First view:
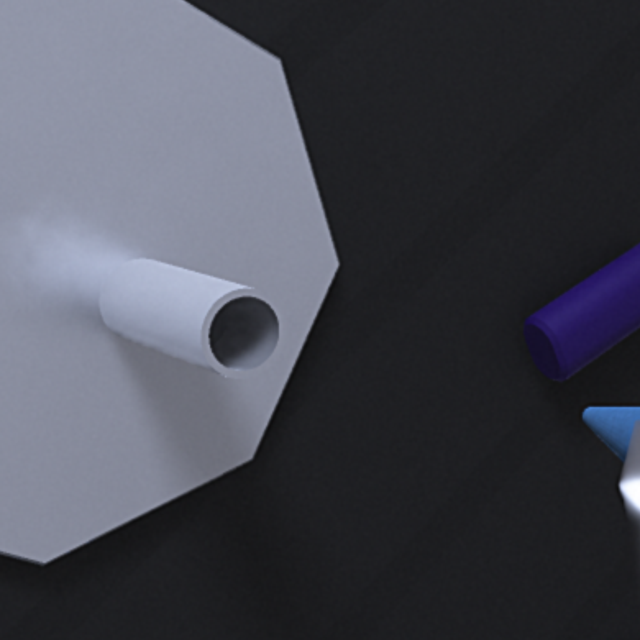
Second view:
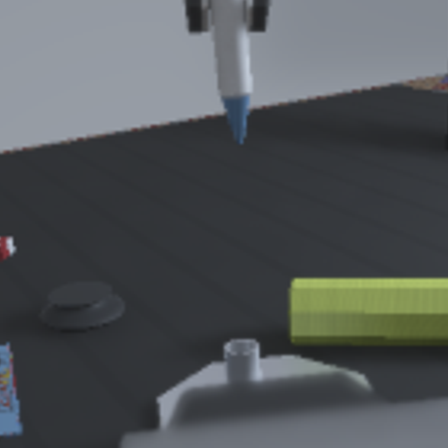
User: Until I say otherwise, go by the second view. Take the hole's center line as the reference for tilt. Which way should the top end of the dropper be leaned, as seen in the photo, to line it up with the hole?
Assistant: Right

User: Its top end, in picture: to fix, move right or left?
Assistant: right

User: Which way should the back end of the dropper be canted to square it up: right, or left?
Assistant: It should be canted right.

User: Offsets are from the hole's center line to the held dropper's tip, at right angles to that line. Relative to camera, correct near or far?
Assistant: Far

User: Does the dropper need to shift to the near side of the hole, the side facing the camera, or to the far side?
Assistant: far

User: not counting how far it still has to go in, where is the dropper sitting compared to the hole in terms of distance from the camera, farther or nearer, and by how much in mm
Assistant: nearer, 0.8 mm

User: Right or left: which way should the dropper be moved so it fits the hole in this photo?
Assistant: left

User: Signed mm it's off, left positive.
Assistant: -3.4 mm

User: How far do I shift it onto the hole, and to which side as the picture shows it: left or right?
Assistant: 3.4 mm to the left

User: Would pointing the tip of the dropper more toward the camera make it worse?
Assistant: Yes

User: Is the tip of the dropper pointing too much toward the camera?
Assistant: Yes

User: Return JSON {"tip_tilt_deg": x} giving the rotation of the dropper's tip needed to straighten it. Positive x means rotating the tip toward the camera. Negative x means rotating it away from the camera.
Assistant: {"tip_tilt_deg": -3}
